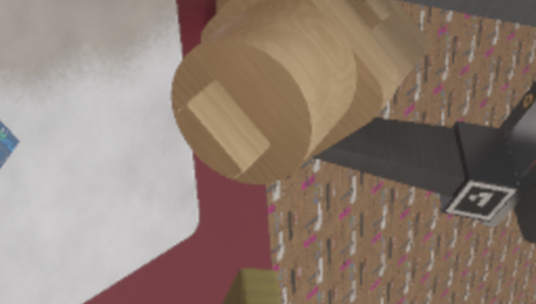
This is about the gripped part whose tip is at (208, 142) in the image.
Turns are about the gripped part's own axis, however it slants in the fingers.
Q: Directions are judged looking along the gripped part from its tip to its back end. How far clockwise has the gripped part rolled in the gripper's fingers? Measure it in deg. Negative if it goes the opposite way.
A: 26
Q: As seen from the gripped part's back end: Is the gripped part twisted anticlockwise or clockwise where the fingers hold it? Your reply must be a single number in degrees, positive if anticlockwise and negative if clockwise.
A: 26
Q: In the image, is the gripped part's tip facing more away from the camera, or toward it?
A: toward
